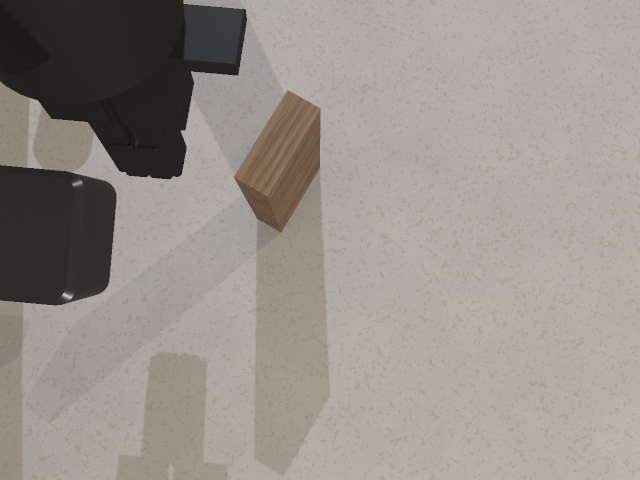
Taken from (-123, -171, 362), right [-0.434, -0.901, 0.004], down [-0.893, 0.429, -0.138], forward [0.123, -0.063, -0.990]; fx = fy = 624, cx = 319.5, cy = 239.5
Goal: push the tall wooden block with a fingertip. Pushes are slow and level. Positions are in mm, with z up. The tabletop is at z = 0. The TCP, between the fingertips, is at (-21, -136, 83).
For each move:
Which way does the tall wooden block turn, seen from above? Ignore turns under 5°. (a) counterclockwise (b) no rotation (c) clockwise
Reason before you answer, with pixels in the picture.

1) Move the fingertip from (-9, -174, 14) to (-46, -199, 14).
Center of mass: (283, 171)
Path: (236, 144) to (303, 182)
Looking along the push, its line passes 7 mm left of the center of mass.
Pushing on the left turns it clockwise.
Answer: c
